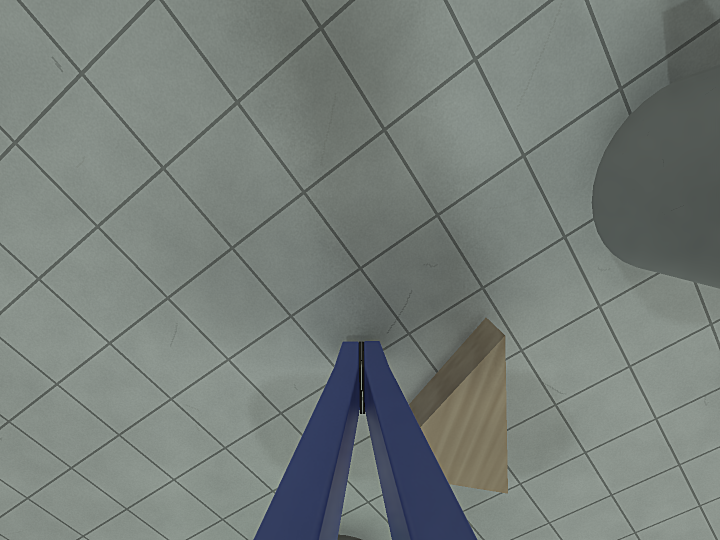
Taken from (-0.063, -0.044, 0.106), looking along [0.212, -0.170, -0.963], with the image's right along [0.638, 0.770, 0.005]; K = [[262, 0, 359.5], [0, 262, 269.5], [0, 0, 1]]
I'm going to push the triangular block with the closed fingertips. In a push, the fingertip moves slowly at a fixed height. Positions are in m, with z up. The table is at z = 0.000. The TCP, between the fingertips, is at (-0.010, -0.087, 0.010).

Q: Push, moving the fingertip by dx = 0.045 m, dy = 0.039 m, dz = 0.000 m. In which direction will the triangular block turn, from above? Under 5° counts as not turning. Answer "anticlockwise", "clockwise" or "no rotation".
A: clockwise

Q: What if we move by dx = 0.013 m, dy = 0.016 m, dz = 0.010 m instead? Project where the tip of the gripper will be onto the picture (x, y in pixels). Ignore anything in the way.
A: (415, 376)
